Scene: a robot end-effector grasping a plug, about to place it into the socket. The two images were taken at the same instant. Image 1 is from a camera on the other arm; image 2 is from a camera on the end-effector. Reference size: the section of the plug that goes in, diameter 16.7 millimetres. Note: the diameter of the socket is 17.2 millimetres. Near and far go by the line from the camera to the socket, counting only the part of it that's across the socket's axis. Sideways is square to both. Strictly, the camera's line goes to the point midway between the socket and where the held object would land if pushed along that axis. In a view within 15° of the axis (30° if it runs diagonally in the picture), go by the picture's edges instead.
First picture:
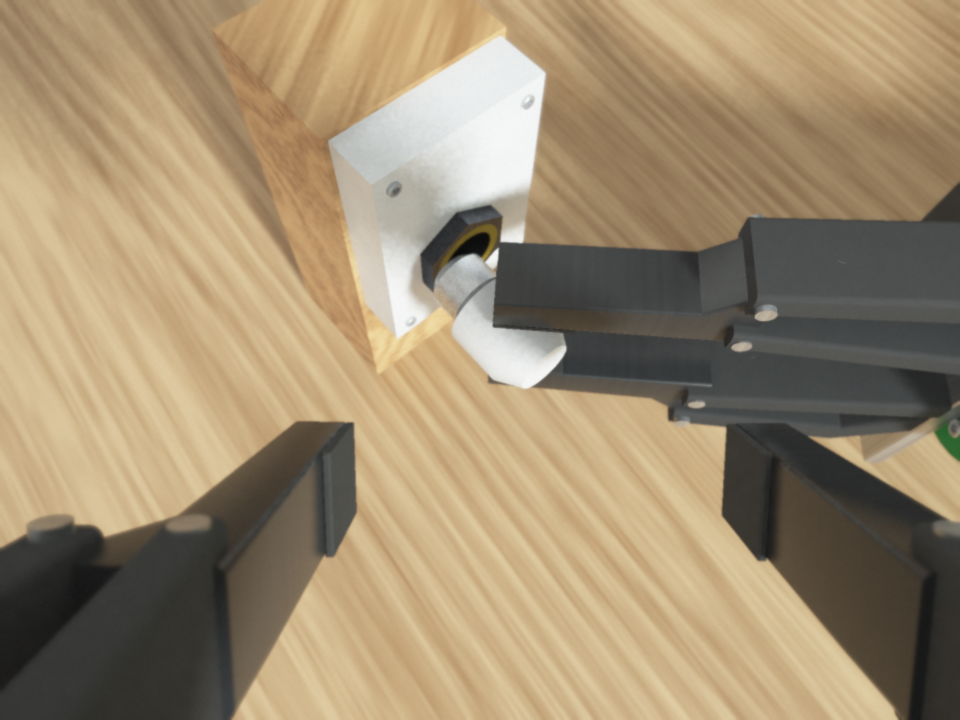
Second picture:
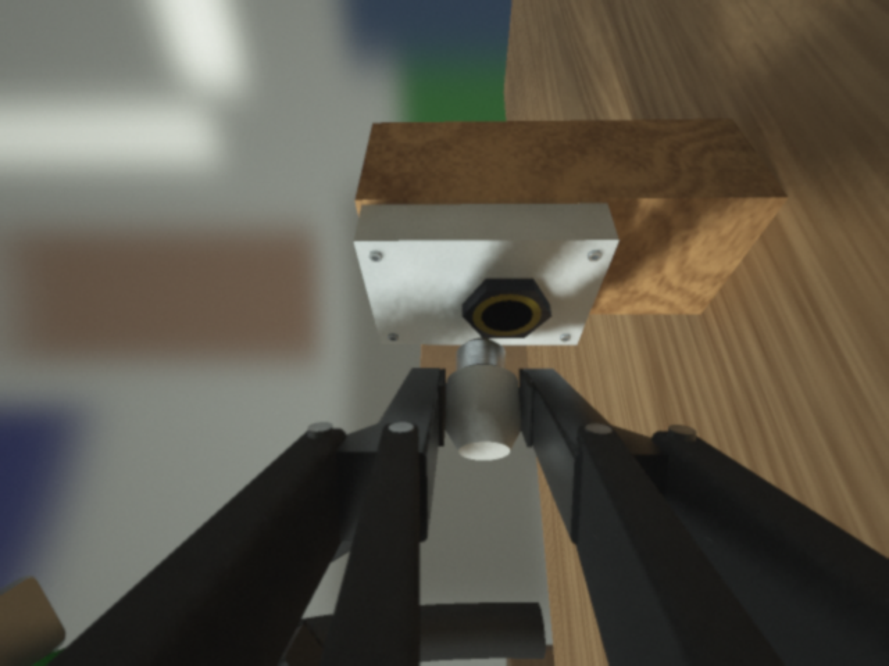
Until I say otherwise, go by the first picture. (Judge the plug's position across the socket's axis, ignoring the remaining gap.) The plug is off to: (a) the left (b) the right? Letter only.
a
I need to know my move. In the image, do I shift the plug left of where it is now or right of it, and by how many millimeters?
Right of it, 7 mm
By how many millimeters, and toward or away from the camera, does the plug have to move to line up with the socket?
12 mm away from the camera.
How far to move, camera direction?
12 mm away from the camera.
